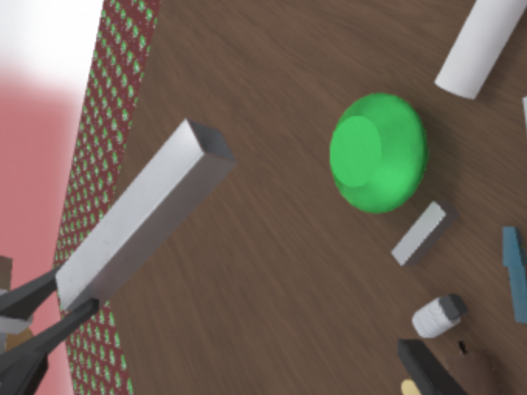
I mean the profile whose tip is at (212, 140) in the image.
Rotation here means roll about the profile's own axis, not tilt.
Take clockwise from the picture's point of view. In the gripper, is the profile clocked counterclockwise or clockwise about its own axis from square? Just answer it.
Counterclockwise
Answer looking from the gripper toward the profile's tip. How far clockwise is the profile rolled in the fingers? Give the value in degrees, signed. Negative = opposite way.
7.8
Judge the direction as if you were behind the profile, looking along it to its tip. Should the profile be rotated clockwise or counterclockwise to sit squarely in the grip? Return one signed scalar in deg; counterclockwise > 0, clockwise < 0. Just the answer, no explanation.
7.8
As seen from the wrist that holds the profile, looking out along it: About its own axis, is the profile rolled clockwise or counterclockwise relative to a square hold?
Clockwise
